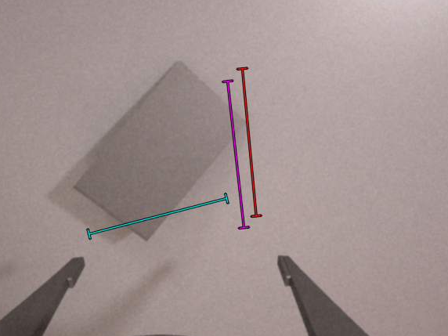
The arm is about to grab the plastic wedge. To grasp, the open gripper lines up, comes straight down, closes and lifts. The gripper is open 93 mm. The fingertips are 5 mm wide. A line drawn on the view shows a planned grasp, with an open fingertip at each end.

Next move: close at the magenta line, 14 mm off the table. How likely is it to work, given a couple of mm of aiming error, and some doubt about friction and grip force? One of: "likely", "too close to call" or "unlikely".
unlikely
